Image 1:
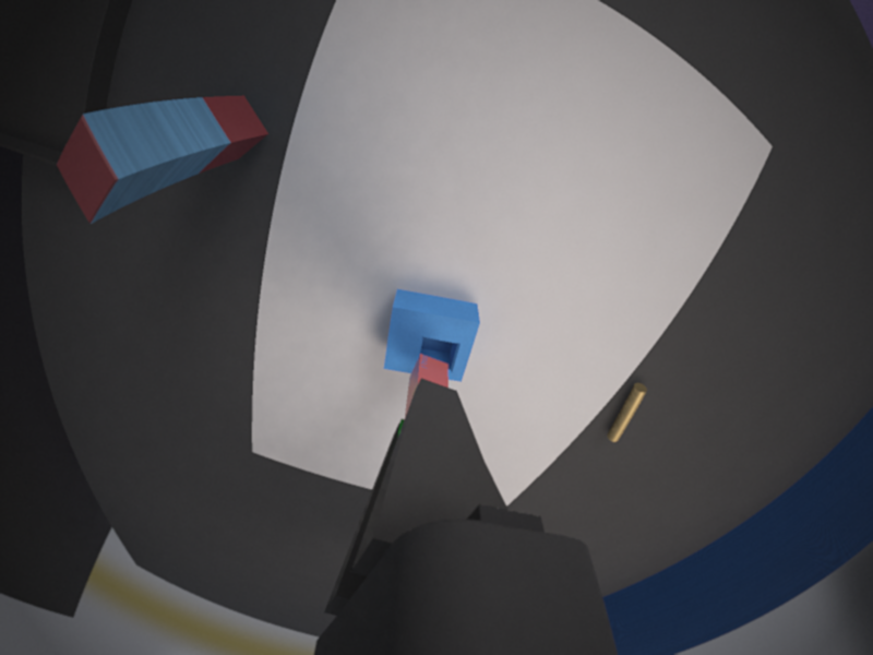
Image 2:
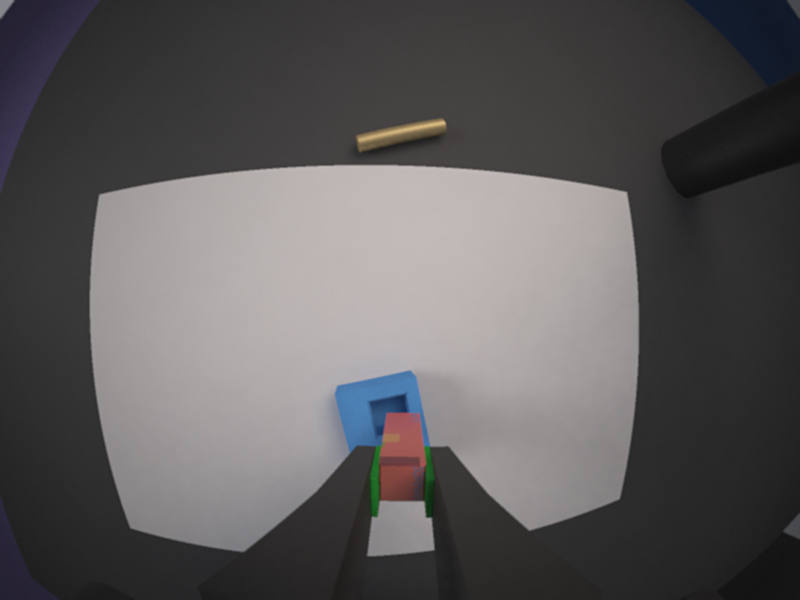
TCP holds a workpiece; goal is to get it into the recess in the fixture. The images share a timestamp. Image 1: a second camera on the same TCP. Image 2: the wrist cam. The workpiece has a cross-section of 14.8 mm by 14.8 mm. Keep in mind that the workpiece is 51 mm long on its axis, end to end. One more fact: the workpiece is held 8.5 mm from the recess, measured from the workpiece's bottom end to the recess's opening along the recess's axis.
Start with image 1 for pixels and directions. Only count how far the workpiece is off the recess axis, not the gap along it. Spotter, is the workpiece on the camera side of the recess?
No
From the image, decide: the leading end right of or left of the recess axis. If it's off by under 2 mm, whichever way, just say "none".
left
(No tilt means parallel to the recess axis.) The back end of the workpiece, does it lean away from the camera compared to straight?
No
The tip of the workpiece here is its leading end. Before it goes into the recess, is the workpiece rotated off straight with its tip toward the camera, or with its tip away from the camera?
It's rotated with its tip away from the camera.
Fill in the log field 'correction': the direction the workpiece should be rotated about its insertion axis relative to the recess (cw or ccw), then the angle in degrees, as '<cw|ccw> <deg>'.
ccw 12
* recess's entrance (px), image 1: (437, 355)
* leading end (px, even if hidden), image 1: (428, 369)
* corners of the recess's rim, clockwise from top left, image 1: (423, 338), (457, 344), (450, 371), (417, 365)
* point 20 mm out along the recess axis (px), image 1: (436, 381)
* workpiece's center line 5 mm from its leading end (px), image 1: (428, 375)
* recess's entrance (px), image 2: (392, 416)
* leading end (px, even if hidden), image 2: (402, 427)
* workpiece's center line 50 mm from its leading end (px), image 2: (402, 483)
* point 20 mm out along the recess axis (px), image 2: (396, 430)
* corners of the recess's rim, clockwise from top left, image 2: (369, 403), (406, 395), (413, 428), (377, 437)
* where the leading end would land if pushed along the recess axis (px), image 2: (400, 421)
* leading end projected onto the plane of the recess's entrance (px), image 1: (429, 359)
